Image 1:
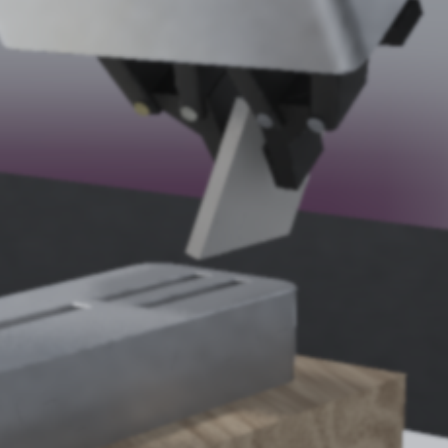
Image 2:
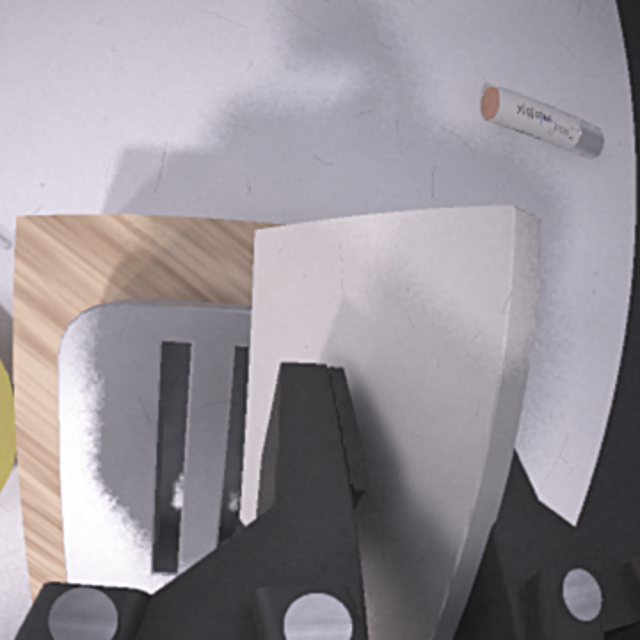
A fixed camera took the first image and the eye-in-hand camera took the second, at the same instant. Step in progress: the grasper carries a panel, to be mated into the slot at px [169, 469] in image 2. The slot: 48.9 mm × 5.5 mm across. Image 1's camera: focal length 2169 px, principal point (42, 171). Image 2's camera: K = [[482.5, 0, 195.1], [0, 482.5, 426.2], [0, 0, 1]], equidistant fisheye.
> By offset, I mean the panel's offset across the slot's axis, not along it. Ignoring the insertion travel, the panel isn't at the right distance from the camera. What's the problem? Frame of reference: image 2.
It's too close to the camera.
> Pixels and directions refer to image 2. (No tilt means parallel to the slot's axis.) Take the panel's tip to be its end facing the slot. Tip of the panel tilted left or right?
Left
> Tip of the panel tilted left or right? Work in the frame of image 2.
Left
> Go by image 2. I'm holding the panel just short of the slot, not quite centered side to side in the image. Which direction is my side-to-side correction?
Leftward.
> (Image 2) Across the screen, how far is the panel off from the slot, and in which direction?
16.5 mm to the right
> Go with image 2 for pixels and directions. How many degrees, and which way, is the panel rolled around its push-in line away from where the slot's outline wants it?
2° counterclockwise.
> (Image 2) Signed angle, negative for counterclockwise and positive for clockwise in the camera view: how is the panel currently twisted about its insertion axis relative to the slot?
-2°
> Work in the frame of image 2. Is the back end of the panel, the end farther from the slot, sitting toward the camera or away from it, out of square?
Away from it
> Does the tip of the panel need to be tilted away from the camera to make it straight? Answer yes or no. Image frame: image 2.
yes
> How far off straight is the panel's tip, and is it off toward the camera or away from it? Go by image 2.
2°, toward the camera
